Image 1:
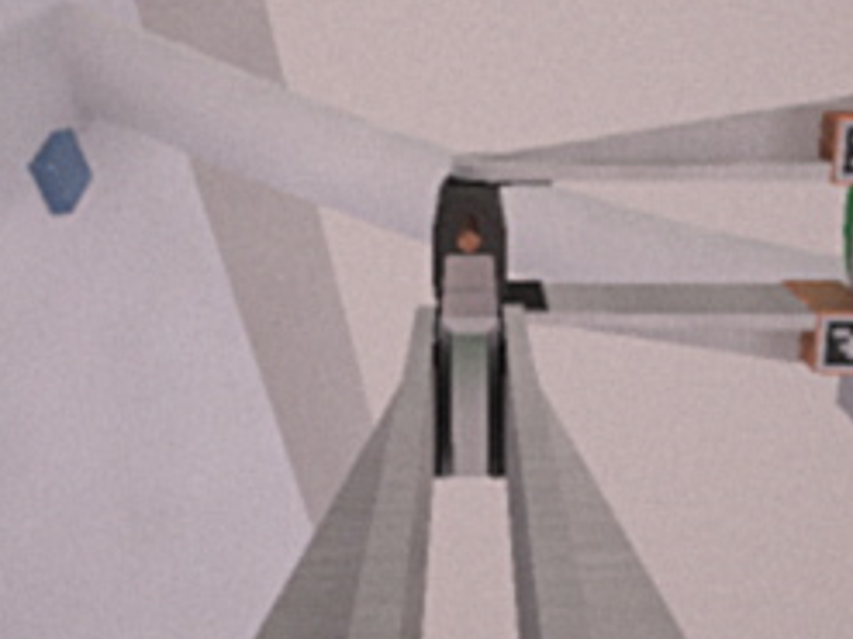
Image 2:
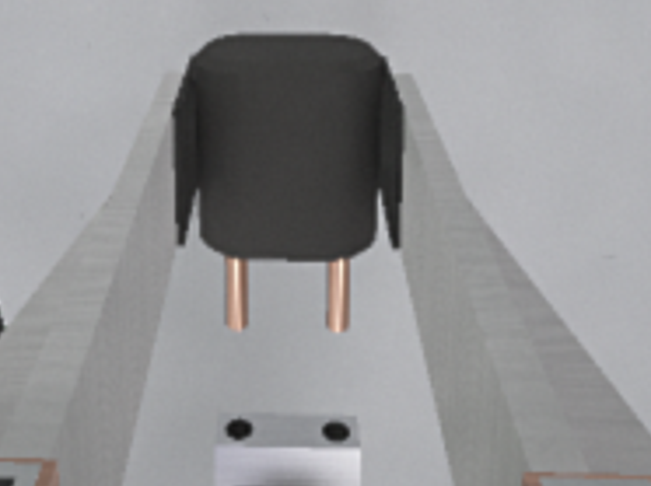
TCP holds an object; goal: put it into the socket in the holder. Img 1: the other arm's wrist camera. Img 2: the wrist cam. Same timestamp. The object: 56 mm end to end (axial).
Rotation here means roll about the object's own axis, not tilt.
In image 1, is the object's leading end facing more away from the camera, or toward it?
toward
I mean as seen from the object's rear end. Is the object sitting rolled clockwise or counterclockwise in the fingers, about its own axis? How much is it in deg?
0 degrees
